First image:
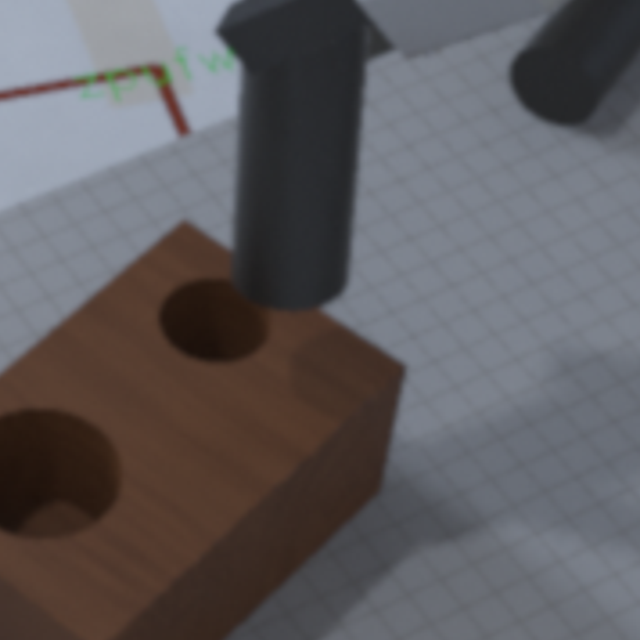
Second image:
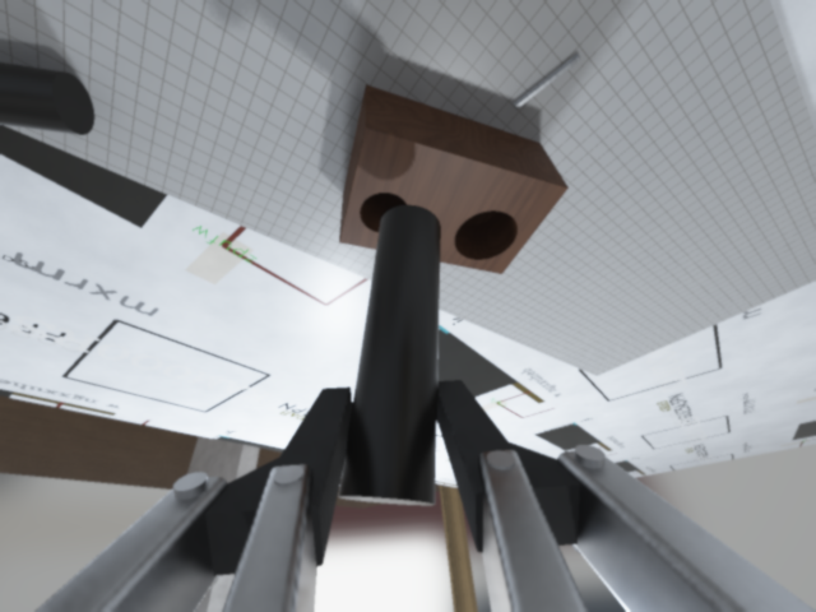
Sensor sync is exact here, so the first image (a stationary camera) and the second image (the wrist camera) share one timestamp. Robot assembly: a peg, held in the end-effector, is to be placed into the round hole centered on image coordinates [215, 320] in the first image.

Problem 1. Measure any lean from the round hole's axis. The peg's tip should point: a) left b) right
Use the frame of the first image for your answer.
a

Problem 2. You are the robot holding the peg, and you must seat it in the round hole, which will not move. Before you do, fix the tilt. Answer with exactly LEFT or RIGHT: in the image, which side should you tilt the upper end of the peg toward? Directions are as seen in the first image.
RIGHT

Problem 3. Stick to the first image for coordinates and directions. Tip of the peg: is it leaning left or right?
Right.

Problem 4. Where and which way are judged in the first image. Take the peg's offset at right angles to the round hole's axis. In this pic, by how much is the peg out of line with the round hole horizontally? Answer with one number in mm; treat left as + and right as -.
-13.4 mm

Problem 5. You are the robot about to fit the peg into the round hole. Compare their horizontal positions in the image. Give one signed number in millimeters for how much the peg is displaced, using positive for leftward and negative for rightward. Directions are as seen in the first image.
-13.4 mm

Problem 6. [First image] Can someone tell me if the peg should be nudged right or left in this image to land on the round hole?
It should be nudged left.

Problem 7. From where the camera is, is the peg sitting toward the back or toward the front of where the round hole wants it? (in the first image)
front

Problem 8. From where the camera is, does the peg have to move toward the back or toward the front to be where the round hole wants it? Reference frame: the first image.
back

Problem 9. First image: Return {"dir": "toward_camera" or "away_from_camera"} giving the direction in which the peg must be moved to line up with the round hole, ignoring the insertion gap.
{"dir": "away_from_camera"}

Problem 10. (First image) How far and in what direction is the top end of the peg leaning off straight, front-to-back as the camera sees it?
9° away from the camera

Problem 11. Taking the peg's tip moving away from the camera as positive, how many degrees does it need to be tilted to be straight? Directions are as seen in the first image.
9°
